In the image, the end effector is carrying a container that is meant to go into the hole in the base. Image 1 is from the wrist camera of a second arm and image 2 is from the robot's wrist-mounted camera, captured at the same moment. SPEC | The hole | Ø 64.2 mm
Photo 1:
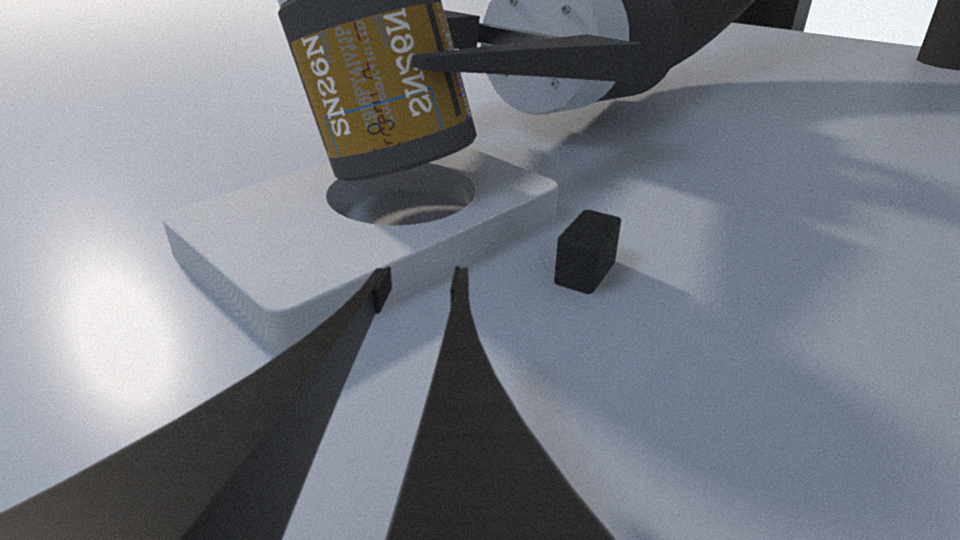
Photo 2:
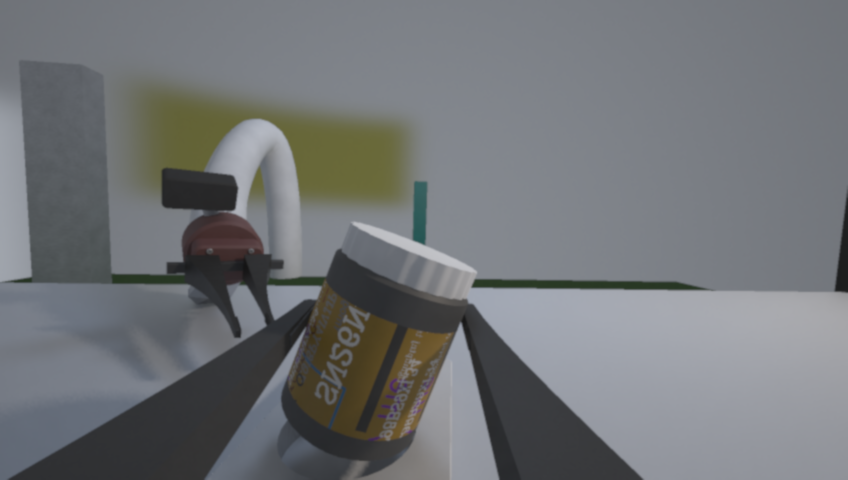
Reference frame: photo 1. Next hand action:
Tilt the container's tail end 14° right and 15° towards the camera, pivoting on its bottom. Shift the container 3.3 mm left and 4.5 mm towards the camera. Then push it straight in.
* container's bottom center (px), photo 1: (407, 158)
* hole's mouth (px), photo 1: (401, 190)
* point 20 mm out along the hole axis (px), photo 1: (398, 146)
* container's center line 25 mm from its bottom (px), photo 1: (389, 101)
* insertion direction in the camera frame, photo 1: [-0.02, 0.85, 0.53]
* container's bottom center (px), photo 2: (350, 408)
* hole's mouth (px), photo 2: (350, 426)
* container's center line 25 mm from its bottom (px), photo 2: (369, 359)
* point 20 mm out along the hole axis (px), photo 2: (350, 387)
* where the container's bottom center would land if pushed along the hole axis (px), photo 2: (349, 434)
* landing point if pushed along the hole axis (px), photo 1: (408, 185)

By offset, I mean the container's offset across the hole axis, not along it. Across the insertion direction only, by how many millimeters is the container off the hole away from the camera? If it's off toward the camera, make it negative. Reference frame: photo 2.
-5.5 mm

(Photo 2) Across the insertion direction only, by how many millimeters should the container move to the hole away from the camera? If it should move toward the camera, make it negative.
+5.5 mm
